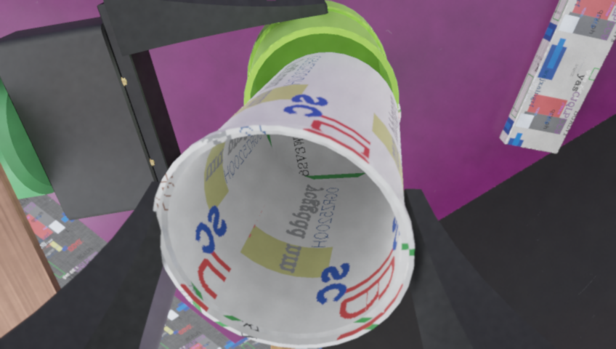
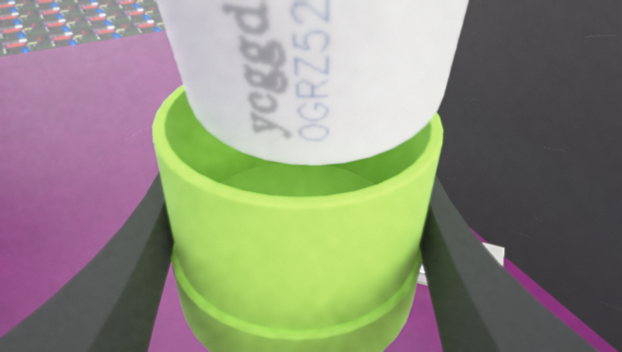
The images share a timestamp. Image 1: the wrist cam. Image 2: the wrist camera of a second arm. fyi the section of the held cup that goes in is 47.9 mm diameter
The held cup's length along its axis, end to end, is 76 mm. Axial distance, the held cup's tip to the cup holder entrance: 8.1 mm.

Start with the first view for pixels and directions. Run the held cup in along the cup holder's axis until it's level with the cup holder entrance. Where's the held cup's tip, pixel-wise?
(327, 113)
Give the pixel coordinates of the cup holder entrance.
(321, 106)
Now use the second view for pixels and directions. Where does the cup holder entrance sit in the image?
(298, 113)
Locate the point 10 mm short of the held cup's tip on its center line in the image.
(313, 24)
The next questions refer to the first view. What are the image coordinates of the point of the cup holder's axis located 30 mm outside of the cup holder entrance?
(326, 141)
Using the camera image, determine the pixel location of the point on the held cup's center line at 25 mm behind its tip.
(316, 151)
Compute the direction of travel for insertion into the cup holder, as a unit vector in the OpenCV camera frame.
[-0.02, -0.48, 0.88]
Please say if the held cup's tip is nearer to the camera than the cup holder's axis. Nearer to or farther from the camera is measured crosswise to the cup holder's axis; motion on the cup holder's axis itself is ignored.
no
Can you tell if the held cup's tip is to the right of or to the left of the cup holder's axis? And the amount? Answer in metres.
0.0016 m right
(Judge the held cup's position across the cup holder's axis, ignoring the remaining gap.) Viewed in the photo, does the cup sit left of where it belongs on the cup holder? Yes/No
No
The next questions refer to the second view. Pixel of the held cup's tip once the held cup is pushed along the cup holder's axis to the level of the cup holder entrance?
(313, 109)
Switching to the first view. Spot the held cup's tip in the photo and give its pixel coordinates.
(328, 122)
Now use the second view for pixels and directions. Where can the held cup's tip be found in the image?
(315, 71)
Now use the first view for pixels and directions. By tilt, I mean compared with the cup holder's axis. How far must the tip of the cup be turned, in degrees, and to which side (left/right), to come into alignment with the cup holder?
11 degrees, left
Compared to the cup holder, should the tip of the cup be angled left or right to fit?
Left.
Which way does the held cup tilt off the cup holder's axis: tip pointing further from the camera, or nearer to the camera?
further
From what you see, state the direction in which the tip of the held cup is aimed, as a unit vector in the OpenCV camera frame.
[0.18, -0.45, 0.88]
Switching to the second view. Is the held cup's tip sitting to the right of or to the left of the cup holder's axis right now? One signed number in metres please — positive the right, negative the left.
0.0029
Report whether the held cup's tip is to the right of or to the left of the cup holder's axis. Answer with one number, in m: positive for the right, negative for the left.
0.0029
